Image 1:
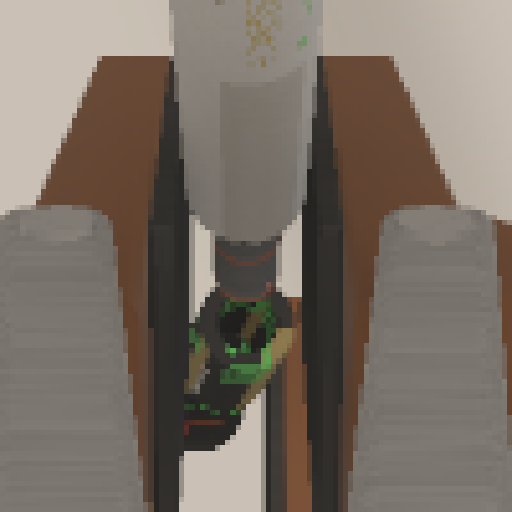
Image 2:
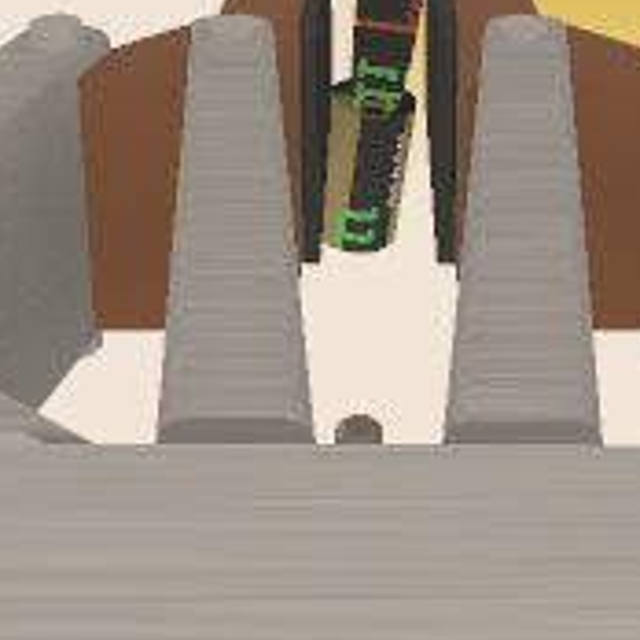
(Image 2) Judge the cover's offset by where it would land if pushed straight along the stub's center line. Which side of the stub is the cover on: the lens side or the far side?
the far side
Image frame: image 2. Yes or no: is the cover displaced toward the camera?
No
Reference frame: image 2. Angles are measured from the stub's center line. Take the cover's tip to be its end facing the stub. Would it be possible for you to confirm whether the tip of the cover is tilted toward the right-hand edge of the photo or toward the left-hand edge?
It is tilted toward the left-hand edge.
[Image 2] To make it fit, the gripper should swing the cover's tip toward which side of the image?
Right
